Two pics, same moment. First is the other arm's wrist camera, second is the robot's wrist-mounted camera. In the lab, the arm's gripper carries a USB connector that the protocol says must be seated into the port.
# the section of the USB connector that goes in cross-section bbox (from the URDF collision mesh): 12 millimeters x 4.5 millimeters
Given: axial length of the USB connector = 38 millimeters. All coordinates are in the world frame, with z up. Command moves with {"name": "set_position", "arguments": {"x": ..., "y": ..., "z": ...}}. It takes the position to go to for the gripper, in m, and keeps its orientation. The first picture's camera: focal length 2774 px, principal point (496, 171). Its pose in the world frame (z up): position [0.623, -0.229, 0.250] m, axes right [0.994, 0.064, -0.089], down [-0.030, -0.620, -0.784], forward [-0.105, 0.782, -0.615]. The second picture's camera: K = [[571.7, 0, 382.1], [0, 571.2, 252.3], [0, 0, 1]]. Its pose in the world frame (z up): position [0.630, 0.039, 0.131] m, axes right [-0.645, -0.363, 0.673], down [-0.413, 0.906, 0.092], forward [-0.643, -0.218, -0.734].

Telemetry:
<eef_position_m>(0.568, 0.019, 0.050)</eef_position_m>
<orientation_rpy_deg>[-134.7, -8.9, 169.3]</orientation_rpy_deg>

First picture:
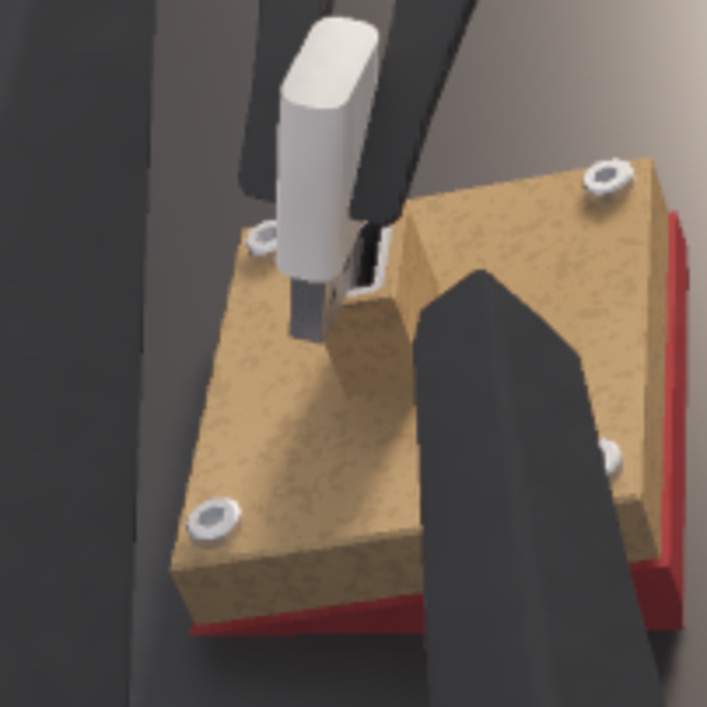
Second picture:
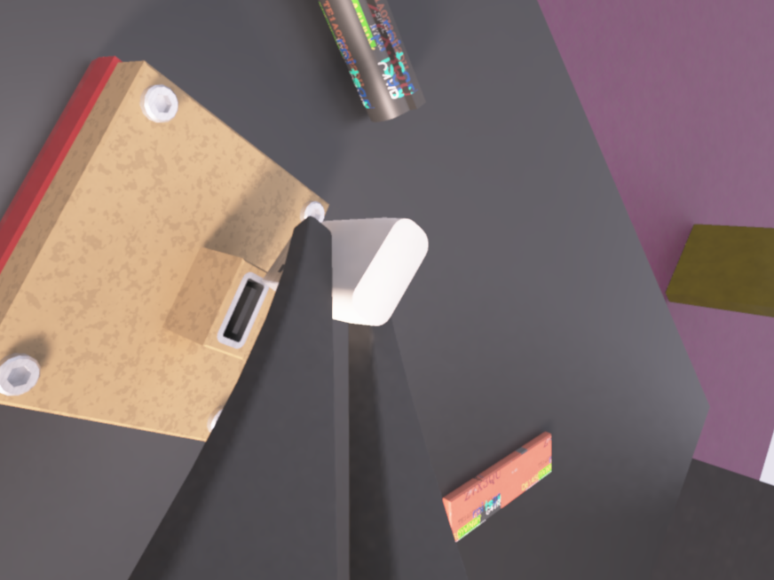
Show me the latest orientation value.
[-134.7, -8.9, 169.3]
